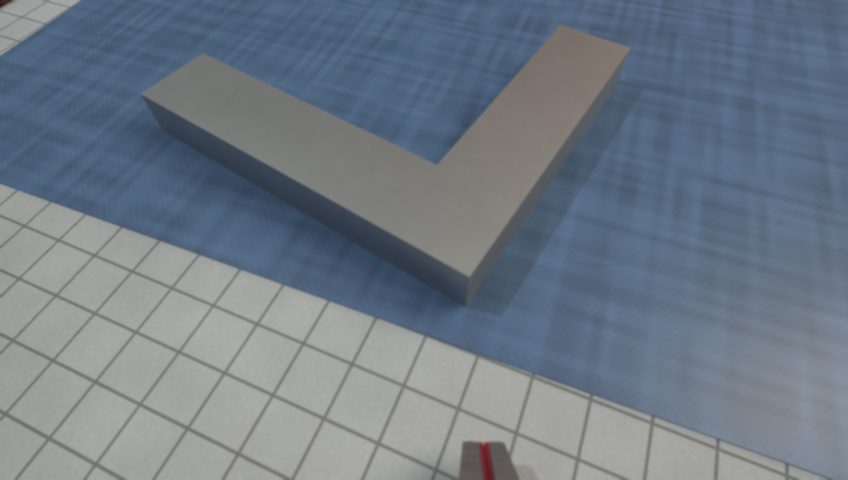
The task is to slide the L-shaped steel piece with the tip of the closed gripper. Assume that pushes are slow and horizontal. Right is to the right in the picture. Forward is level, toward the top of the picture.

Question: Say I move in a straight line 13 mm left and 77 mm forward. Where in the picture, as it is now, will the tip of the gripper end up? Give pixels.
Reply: [420, 168]

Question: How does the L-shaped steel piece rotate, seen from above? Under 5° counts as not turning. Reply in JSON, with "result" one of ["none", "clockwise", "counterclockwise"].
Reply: {"result": "counterclockwise"}

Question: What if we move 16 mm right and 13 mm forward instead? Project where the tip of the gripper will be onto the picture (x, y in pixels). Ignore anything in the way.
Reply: [553, 390]
